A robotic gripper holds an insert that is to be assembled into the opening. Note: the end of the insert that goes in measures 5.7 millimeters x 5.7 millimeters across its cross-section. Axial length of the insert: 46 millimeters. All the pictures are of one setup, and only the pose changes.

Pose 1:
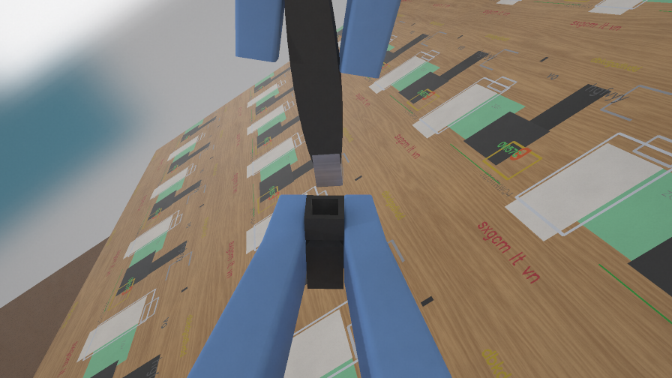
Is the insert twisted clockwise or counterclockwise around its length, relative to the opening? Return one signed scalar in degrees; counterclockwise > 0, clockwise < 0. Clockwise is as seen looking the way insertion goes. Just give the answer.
-1
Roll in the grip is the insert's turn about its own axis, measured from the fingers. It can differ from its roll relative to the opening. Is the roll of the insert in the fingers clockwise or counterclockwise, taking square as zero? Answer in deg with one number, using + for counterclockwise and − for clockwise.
-2
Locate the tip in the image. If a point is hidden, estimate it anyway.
(330, 179)
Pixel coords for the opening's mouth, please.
(324, 206)
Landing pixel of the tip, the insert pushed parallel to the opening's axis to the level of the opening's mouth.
(330, 204)
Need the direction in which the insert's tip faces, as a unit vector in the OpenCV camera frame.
[0.10, 0.81, 0.57]
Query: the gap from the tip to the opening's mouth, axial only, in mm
7 mm

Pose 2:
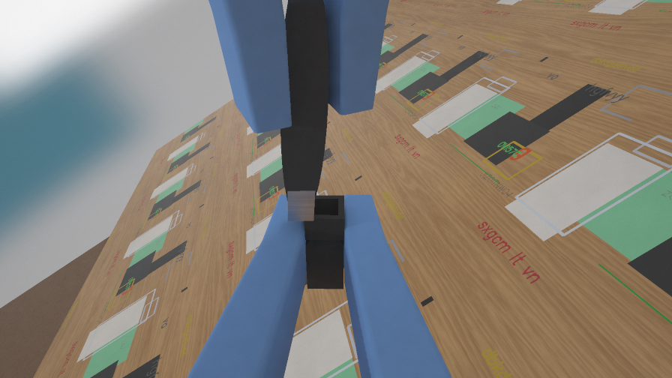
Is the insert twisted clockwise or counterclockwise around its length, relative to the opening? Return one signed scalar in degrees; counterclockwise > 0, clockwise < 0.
7
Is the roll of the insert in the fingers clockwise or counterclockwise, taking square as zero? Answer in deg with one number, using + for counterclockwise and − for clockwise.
-19
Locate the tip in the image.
(300, 213)
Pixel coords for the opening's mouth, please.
(324, 206)
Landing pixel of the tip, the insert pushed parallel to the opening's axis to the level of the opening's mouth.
(300, 214)
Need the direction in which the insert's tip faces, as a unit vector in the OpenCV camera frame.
[-0.06, 0.81, 0.58]
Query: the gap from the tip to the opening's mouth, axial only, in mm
0 mm
